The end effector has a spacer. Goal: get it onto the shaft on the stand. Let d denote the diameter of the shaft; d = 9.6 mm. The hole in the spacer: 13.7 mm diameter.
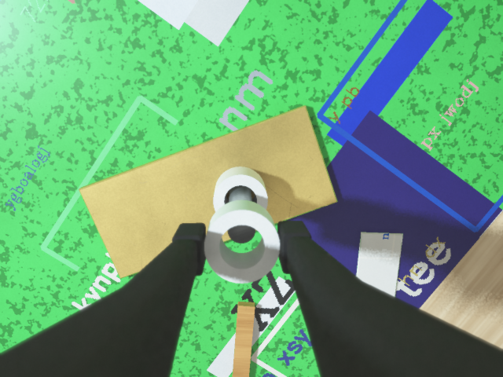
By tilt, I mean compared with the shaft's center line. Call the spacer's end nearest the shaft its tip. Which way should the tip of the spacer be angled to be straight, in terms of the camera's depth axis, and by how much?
Toward the camera, 5°
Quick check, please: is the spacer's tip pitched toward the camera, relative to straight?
No
